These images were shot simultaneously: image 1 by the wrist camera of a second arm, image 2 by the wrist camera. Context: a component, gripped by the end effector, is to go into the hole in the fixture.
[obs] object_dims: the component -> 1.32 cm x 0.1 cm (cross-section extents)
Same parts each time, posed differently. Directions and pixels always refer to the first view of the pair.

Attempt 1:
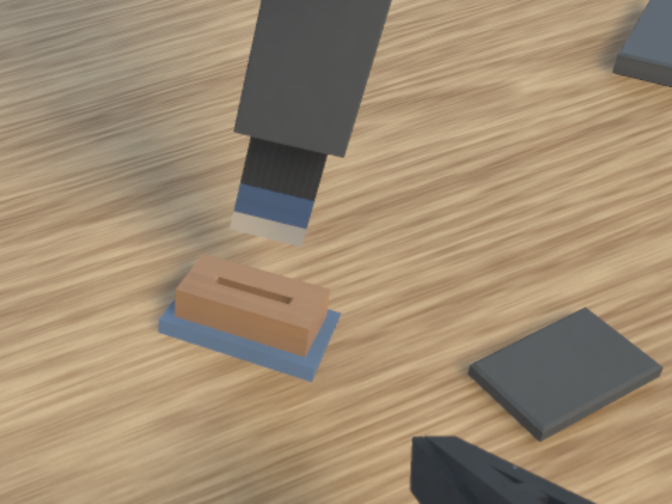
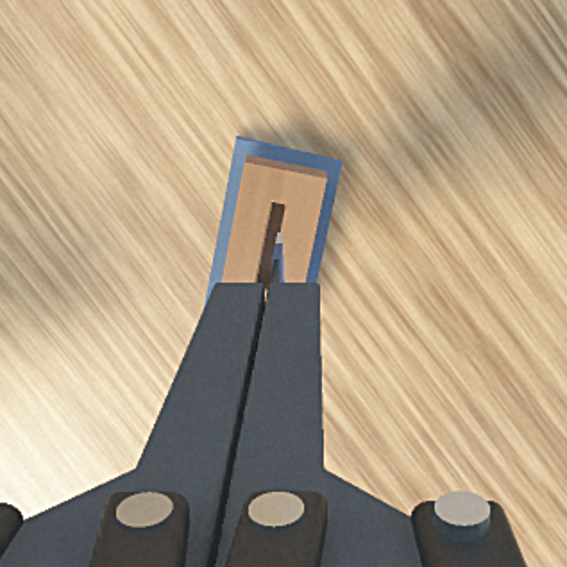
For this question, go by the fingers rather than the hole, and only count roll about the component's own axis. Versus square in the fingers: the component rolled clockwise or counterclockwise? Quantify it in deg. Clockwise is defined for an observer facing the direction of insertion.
0°
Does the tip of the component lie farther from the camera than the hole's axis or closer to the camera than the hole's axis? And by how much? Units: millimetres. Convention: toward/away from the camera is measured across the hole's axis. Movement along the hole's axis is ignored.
Farther, 2 mm
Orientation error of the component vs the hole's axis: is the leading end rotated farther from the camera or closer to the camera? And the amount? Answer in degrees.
Farther, 3°
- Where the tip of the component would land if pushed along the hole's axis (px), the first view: [261, 283]

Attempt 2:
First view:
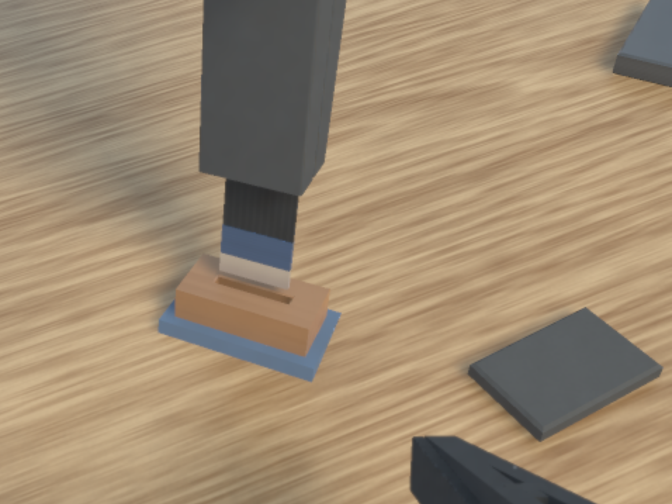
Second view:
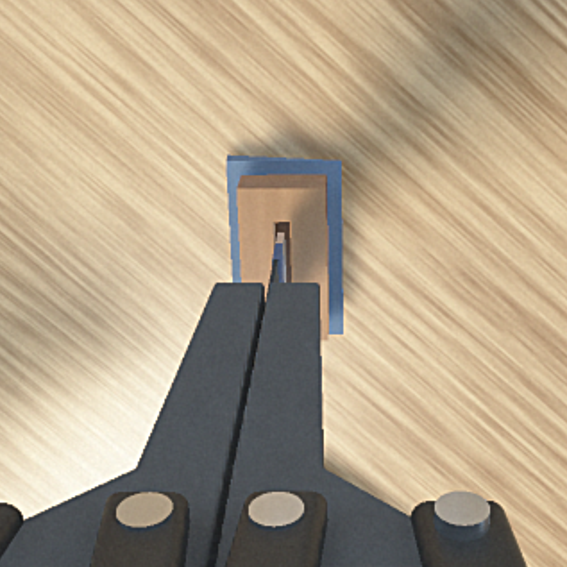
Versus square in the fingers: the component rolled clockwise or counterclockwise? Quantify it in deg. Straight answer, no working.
0°
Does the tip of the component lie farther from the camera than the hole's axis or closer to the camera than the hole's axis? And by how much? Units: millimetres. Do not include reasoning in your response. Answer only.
0 mm
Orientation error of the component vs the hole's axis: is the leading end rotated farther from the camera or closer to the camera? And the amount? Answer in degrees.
0°
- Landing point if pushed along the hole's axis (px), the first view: [252, 289]

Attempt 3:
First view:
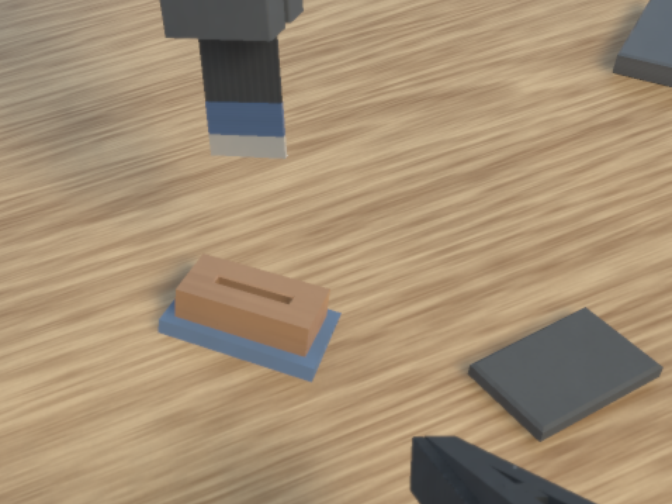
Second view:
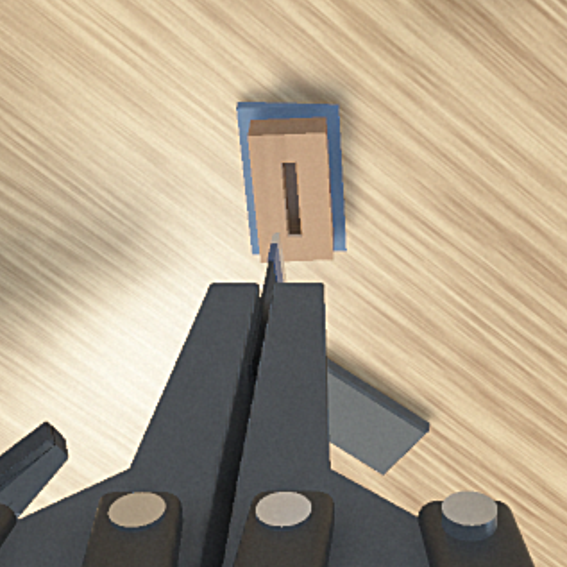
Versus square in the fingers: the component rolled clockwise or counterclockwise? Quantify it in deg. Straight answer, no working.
Counterclockwise, 6°
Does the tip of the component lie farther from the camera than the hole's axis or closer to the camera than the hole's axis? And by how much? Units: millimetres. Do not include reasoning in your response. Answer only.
Farther, 1 mm
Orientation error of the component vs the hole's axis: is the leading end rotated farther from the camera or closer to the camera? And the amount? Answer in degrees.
Closer, 2°
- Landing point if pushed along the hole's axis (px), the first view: [238, 285]

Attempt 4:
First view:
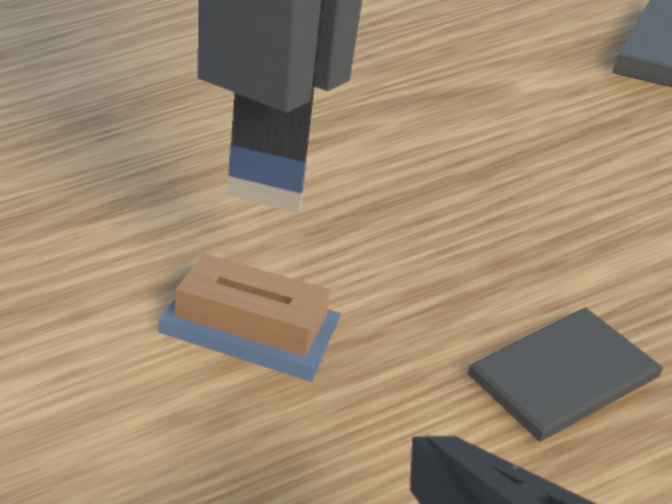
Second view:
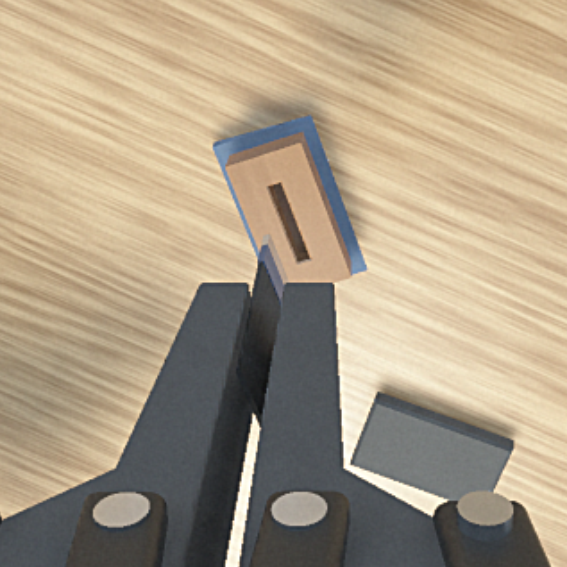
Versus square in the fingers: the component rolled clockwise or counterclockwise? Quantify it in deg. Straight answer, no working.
Counterclockwise, 18°
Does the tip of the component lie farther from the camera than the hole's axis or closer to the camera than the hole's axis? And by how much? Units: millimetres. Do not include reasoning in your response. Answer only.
0 mm
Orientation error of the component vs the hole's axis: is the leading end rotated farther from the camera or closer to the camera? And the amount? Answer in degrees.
0°
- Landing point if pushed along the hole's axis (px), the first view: [255, 290]
